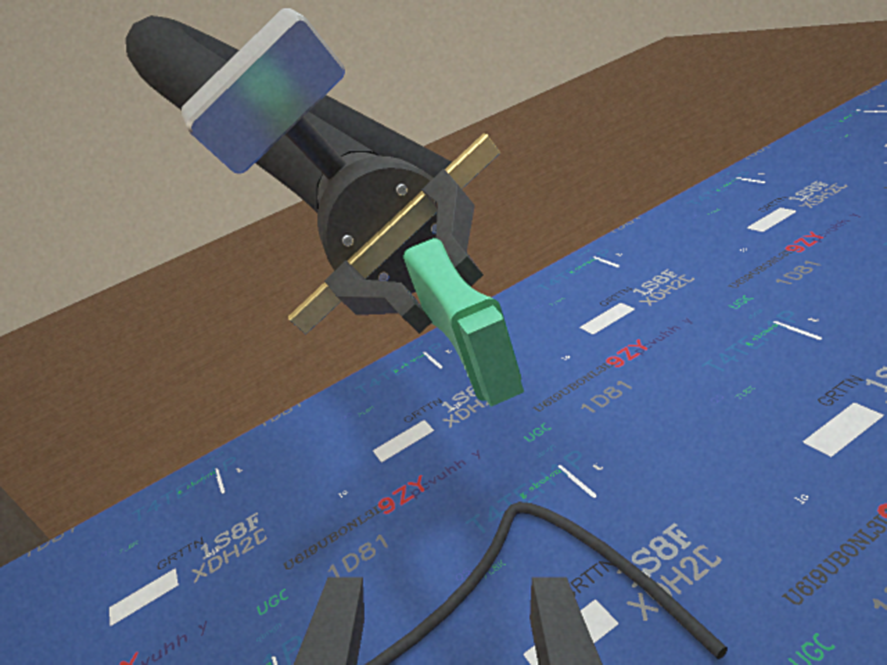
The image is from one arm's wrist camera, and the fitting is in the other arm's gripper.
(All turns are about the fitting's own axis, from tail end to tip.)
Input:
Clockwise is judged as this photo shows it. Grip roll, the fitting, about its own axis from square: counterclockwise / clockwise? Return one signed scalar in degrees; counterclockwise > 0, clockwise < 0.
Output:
-22
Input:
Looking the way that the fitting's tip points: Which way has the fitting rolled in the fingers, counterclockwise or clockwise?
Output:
Counterclockwise
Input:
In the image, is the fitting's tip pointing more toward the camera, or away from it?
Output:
Toward
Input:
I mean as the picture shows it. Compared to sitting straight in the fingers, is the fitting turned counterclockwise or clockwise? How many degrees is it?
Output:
Clockwise, 22°
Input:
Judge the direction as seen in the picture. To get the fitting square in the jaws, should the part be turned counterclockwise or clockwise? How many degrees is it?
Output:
Counterclockwise, 22°
